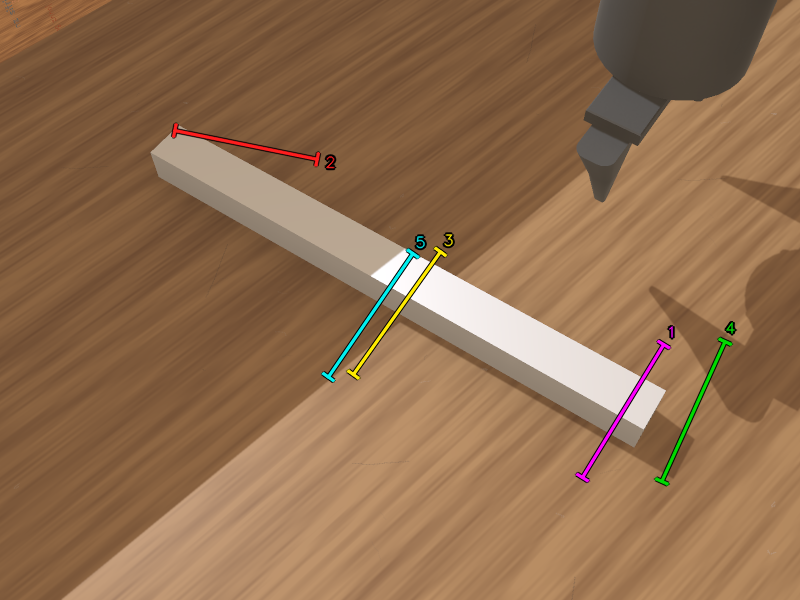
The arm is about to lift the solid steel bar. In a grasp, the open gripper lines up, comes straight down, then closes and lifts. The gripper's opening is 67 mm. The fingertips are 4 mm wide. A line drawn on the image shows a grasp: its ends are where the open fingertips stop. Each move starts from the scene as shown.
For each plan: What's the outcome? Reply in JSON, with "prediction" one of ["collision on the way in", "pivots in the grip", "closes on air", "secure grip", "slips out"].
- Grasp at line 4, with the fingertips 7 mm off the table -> {"prediction": "closes on air"}
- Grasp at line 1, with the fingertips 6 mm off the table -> {"prediction": "pivots in the grip"}
